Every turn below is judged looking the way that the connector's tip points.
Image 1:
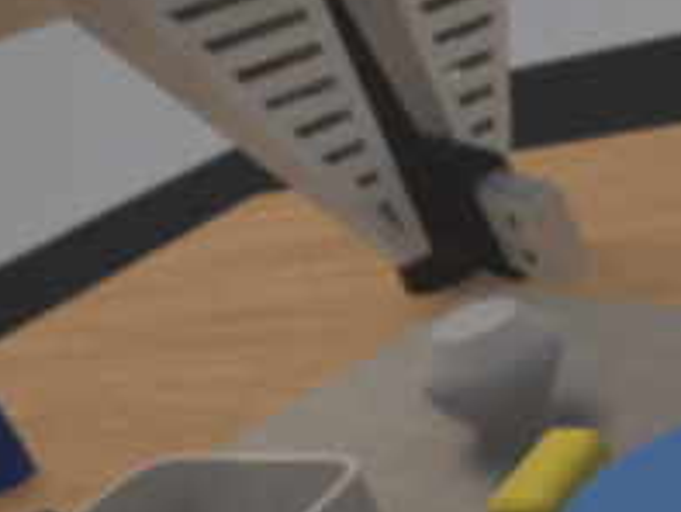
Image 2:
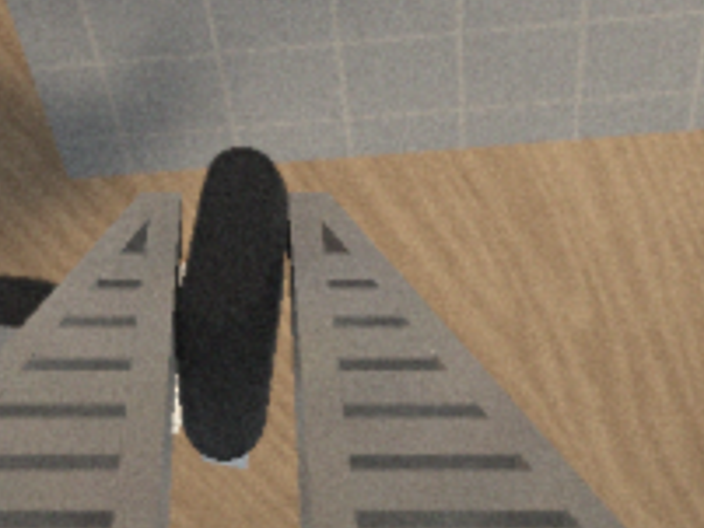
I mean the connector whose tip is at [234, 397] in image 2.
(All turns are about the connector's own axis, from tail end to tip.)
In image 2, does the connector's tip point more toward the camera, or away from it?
away

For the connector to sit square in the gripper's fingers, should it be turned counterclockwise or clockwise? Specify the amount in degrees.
10° counterclockwise

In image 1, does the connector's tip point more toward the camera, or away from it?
toward
